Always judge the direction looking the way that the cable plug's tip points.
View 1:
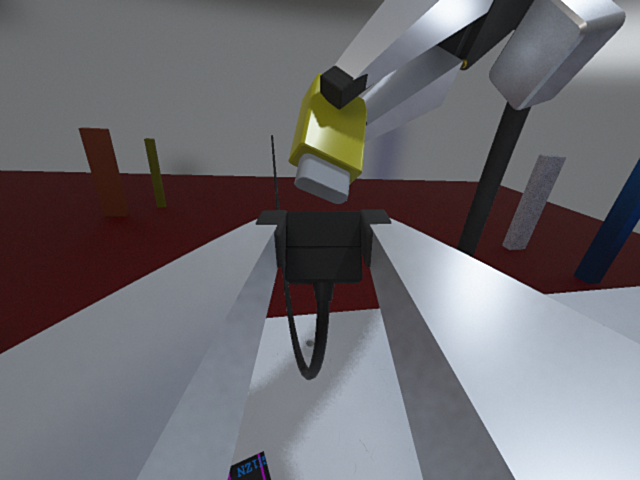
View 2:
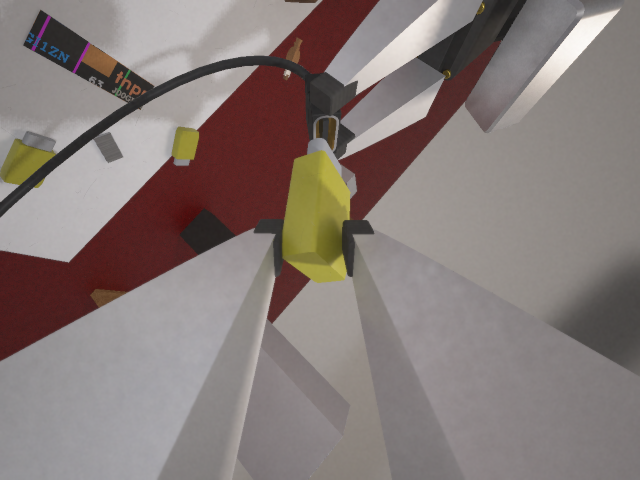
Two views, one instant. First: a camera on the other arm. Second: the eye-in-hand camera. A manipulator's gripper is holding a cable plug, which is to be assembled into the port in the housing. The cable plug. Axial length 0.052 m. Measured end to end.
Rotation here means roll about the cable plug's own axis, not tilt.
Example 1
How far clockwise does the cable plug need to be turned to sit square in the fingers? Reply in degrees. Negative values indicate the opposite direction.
28
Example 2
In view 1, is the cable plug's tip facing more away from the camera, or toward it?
Toward
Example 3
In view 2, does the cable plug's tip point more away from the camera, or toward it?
Away
